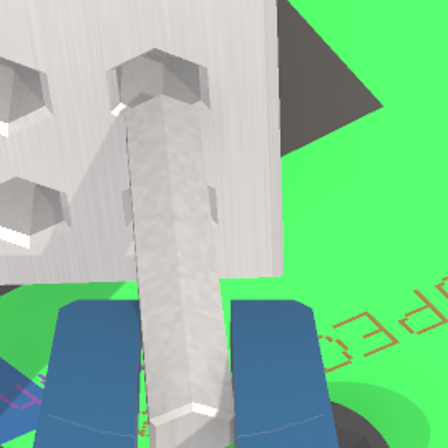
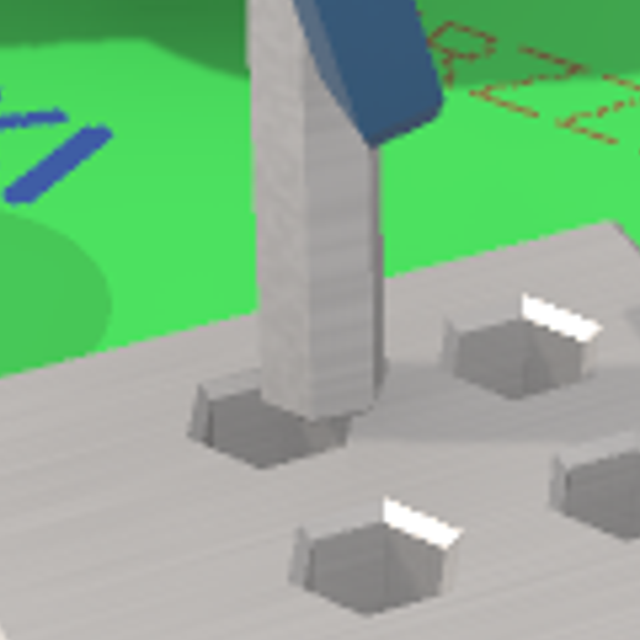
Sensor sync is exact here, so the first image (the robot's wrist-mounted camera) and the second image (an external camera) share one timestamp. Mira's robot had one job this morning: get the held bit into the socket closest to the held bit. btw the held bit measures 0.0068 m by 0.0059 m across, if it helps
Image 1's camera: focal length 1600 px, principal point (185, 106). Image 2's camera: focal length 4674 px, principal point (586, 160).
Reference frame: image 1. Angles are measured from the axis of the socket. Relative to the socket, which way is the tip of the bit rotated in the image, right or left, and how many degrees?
Left, 5 degrees

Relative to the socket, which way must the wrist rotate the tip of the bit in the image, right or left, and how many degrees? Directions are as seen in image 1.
Right, 5 degrees

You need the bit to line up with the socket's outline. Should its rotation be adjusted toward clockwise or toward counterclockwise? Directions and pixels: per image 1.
It should be adjusted toward counterclockwise.

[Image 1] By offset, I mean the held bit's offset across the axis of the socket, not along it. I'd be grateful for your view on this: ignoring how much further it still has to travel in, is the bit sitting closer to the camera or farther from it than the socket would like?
farther
